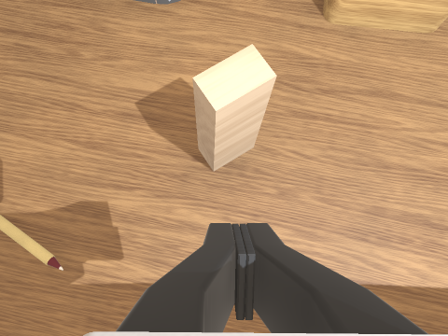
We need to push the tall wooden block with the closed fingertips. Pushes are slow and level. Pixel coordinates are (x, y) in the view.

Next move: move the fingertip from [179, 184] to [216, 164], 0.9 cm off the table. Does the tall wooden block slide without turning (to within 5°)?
No.
